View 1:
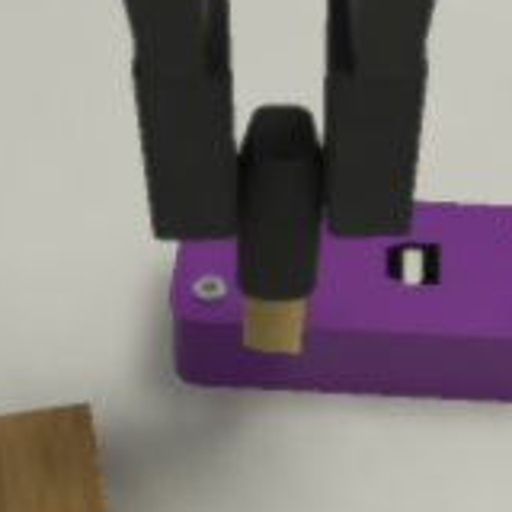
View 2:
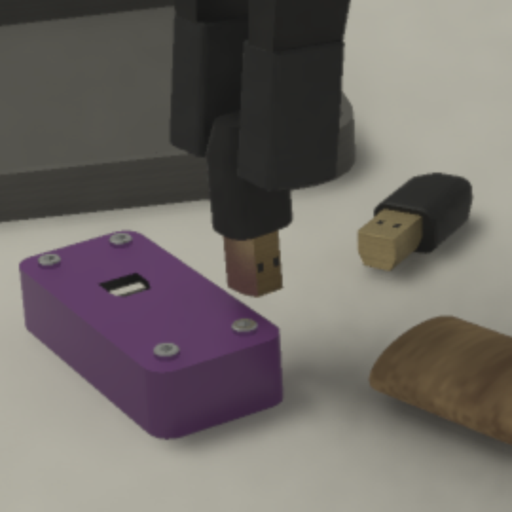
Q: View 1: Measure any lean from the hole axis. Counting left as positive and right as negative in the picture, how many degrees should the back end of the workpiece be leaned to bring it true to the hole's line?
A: 3°

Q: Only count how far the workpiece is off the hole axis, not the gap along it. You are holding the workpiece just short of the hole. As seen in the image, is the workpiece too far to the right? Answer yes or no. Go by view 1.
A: No

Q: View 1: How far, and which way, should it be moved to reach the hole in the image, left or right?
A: 19 mm right

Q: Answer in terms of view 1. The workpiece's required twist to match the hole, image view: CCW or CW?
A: CW

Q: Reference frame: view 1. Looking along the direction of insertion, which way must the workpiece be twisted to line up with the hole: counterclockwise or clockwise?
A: clockwise

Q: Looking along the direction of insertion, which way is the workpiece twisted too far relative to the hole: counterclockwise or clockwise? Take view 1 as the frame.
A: counterclockwise

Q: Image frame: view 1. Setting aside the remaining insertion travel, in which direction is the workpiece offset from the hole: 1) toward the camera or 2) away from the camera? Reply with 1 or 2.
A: 1
